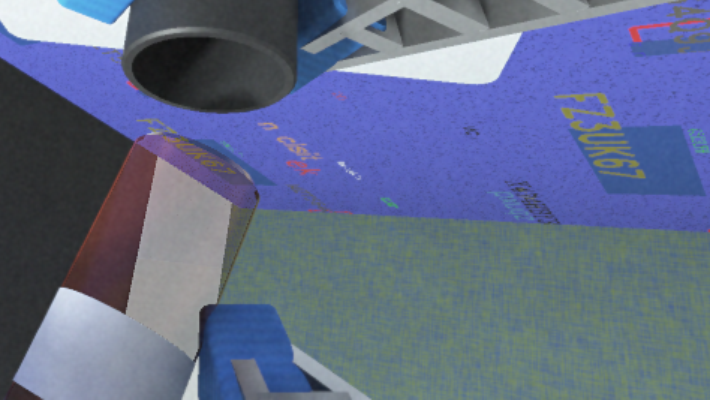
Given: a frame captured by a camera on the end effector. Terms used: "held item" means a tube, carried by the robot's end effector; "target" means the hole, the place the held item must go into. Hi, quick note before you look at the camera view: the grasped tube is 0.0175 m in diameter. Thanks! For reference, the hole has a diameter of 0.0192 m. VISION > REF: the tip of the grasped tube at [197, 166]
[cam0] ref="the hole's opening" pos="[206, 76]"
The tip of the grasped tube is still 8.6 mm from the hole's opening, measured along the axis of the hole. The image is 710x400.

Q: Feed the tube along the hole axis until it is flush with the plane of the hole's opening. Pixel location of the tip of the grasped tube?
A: [202, 107]

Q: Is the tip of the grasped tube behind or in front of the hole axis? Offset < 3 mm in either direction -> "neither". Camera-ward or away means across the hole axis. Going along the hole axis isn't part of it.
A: behind

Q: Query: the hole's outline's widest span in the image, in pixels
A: 154 px

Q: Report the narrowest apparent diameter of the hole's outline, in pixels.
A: 72 px

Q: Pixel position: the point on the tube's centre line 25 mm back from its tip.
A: [113, 352]

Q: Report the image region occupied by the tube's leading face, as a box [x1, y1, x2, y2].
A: [143, 132, 255, 198]

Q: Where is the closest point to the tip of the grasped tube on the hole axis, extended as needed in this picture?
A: [200, 139]

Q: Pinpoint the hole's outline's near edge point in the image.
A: [210, 37]

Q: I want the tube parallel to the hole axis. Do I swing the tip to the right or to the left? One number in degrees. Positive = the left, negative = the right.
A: +18
